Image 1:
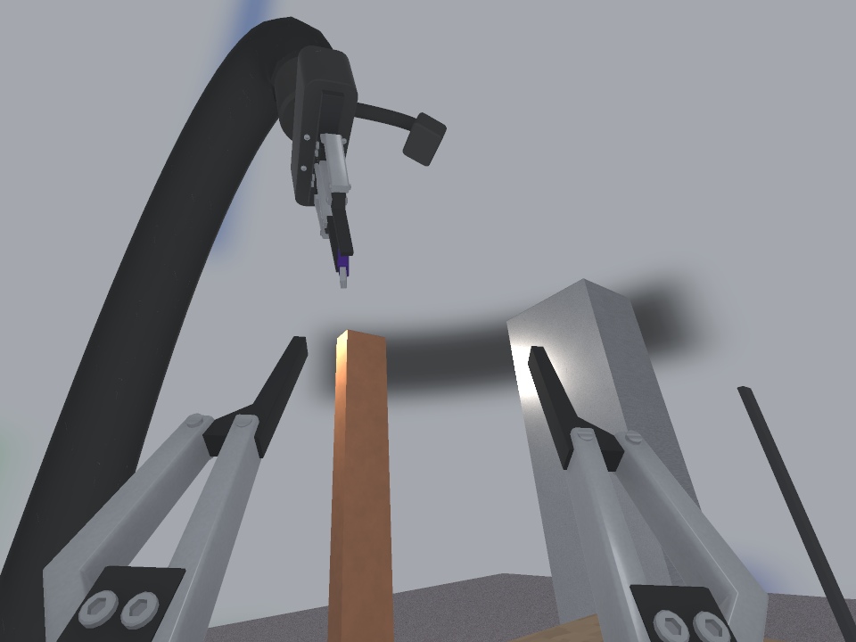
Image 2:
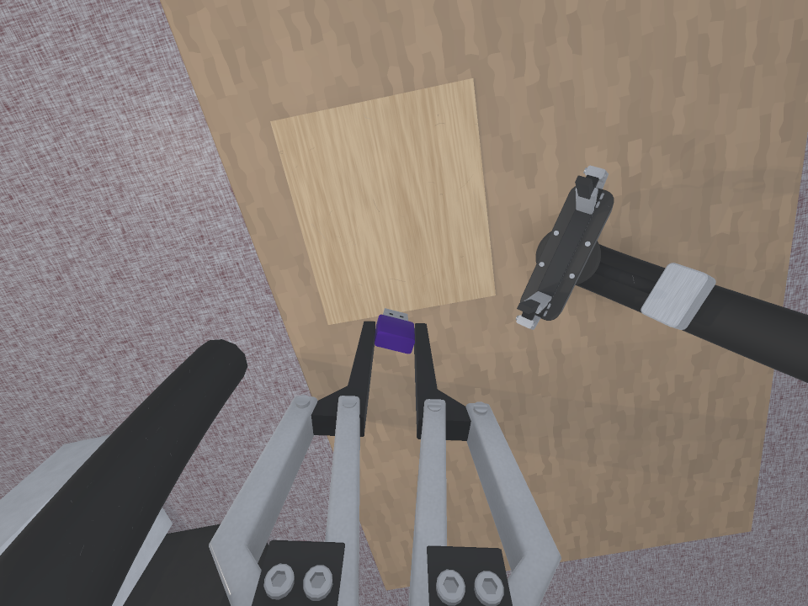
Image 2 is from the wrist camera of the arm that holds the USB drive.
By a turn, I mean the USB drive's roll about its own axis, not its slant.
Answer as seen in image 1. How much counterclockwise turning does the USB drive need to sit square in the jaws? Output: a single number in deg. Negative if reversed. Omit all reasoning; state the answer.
-13.2
